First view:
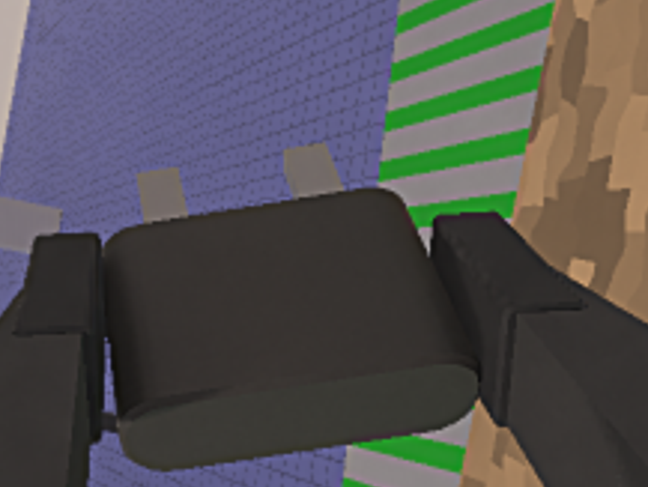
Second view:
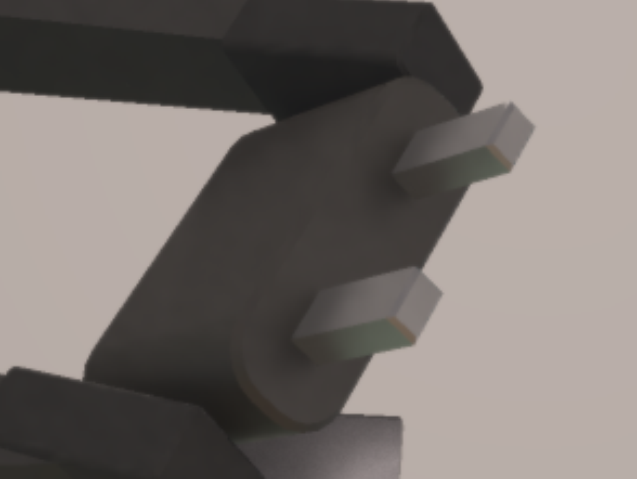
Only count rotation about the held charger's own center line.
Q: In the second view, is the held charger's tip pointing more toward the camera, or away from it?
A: Toward

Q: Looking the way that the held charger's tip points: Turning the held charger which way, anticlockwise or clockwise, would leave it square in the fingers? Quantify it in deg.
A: 4° clockwise

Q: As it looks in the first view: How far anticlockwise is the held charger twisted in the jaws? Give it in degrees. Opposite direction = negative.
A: 4
